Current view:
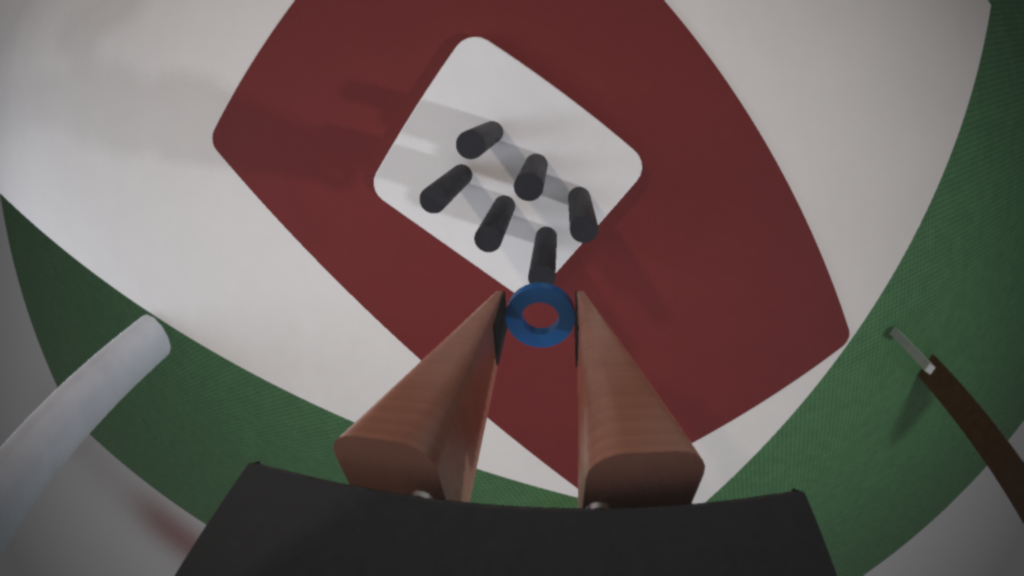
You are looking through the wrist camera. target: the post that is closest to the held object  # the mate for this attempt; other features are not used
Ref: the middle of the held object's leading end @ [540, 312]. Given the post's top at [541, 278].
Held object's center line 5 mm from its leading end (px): [540, 318]
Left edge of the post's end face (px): [527, 276]
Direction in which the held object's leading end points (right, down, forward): [0.11, -0.45, 0.89]
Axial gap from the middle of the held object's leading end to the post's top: 31 mm
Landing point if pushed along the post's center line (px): [544, 279]
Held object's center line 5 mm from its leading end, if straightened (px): [540, 318]
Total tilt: 0°
